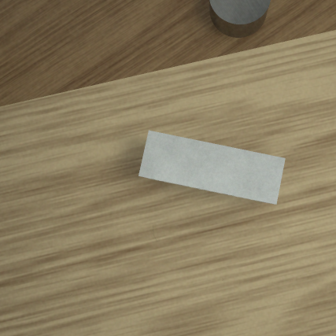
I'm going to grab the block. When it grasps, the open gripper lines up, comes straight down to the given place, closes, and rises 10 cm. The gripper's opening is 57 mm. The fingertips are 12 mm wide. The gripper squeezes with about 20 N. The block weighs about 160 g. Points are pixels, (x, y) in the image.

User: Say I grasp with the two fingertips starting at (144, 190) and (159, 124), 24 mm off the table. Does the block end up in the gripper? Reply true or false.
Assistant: true
